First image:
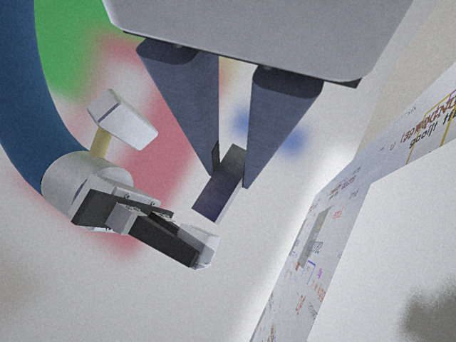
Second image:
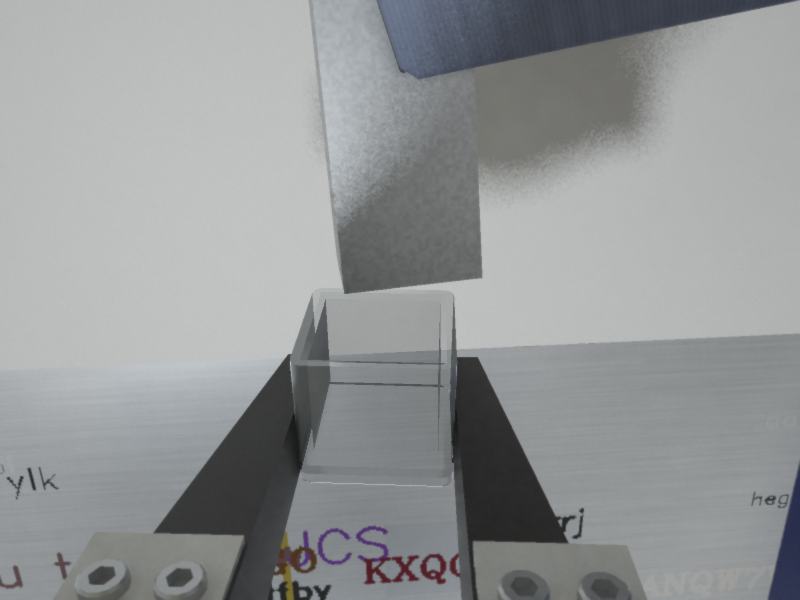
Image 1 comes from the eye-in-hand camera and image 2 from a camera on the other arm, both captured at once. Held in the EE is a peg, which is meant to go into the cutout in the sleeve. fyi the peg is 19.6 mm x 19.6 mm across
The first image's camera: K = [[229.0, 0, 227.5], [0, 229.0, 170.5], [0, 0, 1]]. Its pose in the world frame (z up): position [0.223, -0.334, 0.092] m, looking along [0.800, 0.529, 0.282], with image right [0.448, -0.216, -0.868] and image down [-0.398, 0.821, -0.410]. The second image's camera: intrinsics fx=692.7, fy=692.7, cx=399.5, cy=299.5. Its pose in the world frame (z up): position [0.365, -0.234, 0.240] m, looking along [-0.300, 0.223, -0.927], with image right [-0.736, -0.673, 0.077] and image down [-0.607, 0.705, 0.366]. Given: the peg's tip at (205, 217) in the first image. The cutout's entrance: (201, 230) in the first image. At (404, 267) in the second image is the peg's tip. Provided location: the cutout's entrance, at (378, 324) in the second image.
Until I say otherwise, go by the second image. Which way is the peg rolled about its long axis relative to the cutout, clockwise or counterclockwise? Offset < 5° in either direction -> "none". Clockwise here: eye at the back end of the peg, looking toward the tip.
Counterclockwise

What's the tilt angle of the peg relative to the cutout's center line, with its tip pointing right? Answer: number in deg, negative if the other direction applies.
+4

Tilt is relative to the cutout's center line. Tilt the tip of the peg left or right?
Left

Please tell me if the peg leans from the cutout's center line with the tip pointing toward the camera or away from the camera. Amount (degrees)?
Toward, 9°

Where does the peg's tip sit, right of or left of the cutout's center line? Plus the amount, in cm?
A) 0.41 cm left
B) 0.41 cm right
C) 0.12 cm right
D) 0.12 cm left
B

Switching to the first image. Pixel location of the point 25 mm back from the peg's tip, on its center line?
(223, 188)

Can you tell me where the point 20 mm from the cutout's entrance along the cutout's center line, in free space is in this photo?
(211, 204)

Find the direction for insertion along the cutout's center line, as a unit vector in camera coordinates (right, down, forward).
[-0.36, 0.91, -0.19]

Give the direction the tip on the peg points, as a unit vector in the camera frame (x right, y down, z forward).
[-0.52, 0.83, -0.20]

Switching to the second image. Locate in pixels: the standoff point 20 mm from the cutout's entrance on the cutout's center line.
(376, 205)

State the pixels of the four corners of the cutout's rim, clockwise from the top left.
(325, 294), (440, 296), (441, 359), (306, 356)

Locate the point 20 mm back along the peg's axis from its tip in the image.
(393, 134)

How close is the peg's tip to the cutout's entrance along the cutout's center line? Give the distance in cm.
1.00 cm

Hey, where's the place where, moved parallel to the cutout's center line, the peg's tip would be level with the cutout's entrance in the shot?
(404, 323)

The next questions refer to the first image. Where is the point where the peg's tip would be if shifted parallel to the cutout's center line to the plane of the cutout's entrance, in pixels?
(200, 230)

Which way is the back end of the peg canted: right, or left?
It's canted right.

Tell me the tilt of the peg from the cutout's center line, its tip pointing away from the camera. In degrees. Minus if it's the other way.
-1

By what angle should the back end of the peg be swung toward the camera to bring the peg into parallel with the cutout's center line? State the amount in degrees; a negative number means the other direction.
+1
